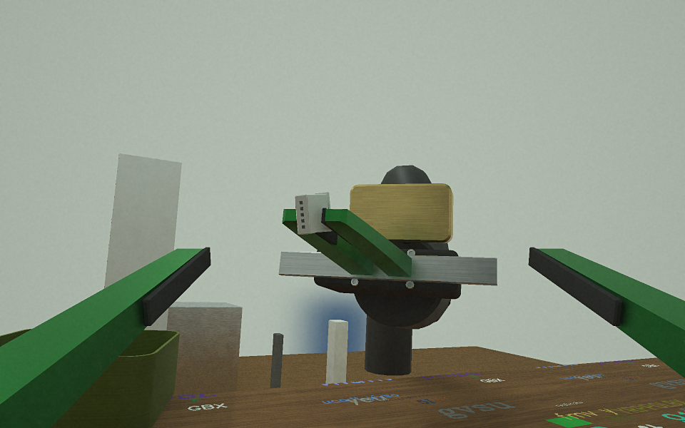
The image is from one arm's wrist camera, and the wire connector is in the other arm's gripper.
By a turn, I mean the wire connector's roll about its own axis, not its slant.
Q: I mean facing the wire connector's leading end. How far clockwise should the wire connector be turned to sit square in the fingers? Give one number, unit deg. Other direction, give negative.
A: 5
